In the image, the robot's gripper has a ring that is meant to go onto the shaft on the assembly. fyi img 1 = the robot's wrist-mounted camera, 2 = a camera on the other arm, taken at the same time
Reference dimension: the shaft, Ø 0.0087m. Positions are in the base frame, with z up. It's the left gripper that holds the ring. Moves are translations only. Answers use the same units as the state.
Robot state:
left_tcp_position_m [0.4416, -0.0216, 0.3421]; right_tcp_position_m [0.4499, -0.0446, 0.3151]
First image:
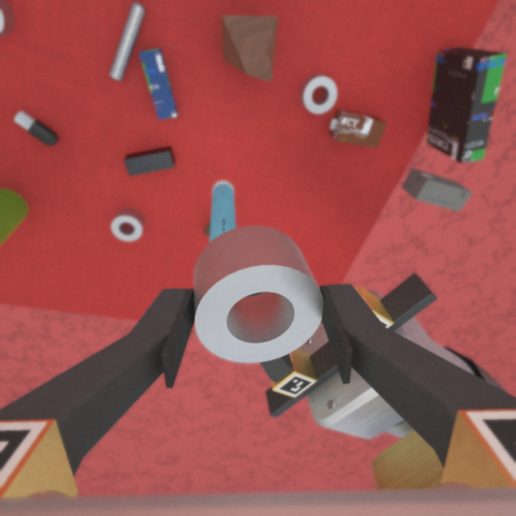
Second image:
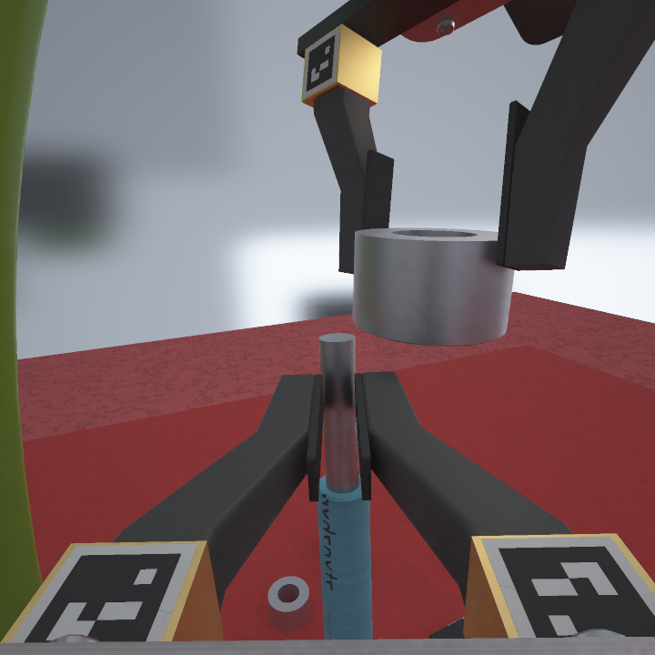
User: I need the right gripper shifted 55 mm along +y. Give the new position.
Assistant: [0.4499, 0.0104, 0.3151]
